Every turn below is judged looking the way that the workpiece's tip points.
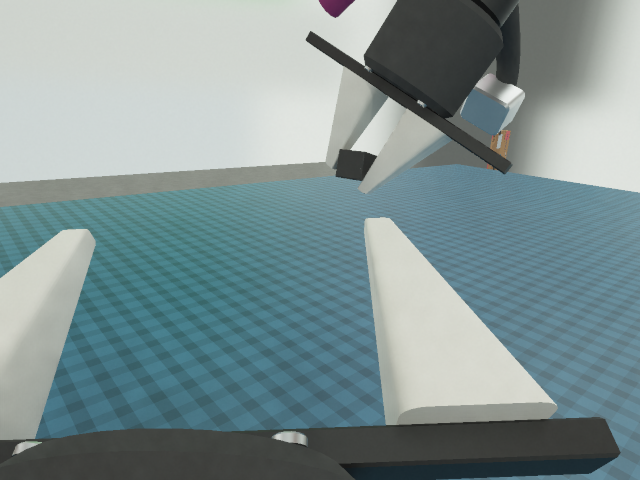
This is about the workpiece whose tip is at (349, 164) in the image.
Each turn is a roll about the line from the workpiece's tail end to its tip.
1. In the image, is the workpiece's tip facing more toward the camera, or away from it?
Toward
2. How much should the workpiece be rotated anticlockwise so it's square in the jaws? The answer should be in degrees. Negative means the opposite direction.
28
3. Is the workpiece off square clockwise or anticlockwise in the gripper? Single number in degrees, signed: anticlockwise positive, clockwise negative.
-28
